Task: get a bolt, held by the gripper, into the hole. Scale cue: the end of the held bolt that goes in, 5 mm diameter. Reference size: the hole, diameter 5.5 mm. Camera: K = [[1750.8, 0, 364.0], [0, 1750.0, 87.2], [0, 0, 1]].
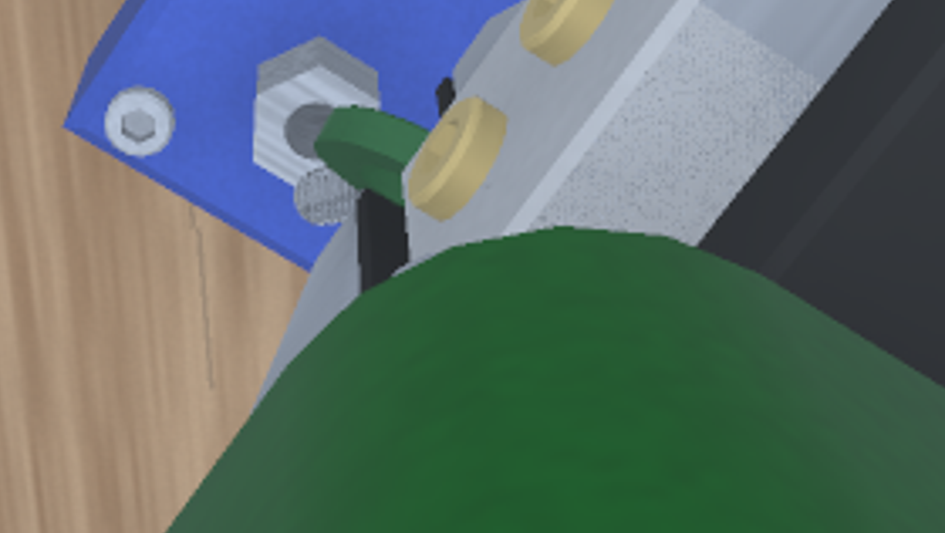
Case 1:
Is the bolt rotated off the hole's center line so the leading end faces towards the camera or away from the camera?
away

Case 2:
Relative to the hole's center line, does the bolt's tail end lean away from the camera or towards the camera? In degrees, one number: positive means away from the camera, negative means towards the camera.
-27

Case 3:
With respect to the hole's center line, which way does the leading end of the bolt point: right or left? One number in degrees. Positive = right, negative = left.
-17

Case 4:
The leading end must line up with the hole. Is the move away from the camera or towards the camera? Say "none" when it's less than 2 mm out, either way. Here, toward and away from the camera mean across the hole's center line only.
towards

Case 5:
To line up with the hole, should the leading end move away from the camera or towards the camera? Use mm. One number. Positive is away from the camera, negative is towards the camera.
-3.5

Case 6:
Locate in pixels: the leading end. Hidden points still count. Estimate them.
[319, 196]

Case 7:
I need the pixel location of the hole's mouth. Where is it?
[315, 132]

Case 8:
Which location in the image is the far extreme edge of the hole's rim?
[315, 160]

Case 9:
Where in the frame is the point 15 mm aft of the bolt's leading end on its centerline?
[375, 186]

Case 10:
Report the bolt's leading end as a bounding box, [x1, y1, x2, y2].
[293, 169, 345, 224]

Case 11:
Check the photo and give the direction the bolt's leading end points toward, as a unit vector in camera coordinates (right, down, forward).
[-0.32, 0.11, 0.94]

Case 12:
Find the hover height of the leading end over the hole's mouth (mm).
6.4

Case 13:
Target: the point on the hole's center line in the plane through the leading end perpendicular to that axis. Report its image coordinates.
[315, 159]

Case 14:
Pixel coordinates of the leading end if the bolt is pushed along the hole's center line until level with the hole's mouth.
[319, 167]

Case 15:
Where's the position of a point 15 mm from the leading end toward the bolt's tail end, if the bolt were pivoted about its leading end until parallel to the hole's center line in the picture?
[319, 274]
